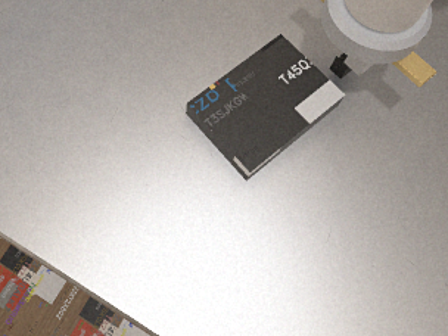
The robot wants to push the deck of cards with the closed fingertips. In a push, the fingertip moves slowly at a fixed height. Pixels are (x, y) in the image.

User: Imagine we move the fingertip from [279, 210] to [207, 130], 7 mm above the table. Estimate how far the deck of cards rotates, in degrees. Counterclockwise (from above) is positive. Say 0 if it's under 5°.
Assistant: -42
